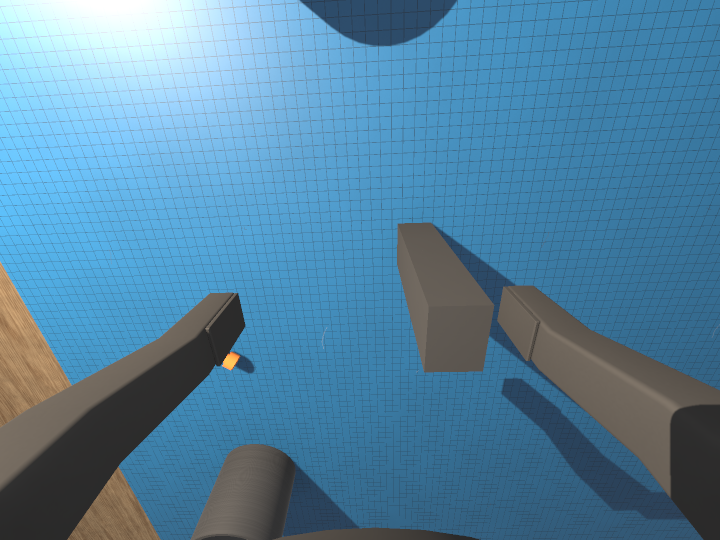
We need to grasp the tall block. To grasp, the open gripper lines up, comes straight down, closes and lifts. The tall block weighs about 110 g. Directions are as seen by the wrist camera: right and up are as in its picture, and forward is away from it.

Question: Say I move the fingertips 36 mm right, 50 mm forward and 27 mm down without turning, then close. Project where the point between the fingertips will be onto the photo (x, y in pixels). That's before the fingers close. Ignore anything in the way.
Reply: (434, 346)

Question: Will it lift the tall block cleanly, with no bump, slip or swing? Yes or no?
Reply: Yes

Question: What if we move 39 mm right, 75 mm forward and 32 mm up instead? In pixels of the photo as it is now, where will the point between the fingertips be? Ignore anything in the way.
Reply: (428, 239)

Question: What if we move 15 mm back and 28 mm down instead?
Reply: (372, 400)
